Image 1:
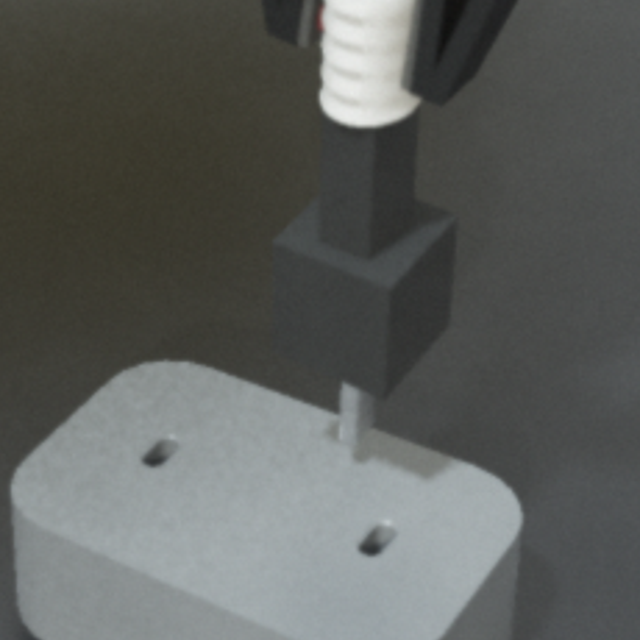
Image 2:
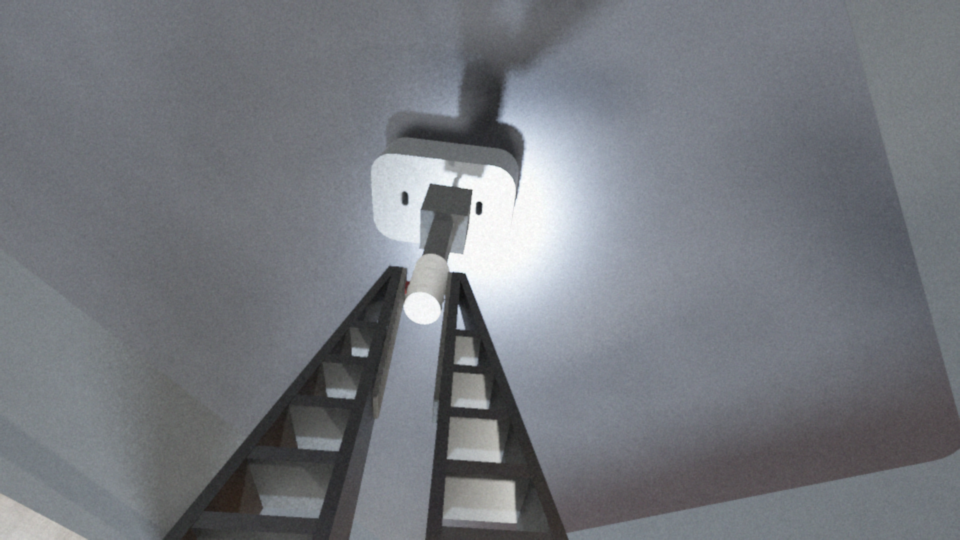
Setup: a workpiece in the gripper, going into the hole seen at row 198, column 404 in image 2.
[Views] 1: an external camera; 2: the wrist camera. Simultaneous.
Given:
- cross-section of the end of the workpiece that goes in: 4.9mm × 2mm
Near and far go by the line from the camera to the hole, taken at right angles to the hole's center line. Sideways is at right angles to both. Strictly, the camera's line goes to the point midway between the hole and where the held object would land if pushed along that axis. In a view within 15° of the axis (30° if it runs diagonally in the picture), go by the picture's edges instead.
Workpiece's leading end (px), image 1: [356, 431]
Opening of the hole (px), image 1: [160, 450]
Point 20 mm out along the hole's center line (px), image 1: [158, 295]
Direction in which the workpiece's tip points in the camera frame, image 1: [0.08, 0.81, 0.58]
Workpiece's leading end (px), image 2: [456, 183]
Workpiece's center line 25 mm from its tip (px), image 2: [443, 228]
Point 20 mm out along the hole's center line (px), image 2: [386, 227]
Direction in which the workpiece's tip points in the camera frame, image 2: [0.10, -0.63, 0.77]
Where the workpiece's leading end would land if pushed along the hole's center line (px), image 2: [458, 178]
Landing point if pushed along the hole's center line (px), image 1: [355, 460]
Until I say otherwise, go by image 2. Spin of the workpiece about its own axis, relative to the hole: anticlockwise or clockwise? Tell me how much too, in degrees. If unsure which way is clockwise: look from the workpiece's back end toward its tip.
2° clockwise
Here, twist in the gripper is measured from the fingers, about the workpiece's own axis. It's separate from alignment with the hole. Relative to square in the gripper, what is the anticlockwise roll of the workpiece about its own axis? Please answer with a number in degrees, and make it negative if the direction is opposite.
0
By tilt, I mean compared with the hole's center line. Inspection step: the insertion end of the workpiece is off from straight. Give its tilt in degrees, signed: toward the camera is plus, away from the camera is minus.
4°
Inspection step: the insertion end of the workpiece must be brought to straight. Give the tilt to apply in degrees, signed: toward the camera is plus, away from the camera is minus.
-4°
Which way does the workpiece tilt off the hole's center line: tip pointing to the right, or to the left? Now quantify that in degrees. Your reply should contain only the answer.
5° left
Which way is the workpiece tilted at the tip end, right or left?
Left
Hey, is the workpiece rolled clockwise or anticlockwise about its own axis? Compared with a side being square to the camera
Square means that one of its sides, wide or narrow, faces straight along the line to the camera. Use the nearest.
Anticlockwise
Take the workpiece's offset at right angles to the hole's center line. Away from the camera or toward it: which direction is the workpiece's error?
Toward the camera.
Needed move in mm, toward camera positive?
-16 mm
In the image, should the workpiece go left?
Yes
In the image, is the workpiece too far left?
No
